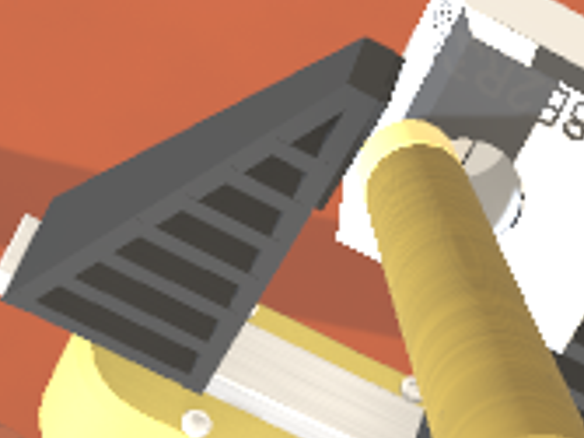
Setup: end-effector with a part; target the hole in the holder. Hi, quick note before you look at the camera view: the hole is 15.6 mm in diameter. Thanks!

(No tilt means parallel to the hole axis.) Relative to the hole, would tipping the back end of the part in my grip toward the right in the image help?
No

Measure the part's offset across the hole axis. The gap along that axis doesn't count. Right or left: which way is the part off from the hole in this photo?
It's off to the left.

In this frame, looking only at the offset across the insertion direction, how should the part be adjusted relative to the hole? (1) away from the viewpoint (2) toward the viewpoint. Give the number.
1

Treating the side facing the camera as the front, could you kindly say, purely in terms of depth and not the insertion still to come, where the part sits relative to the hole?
In front of it
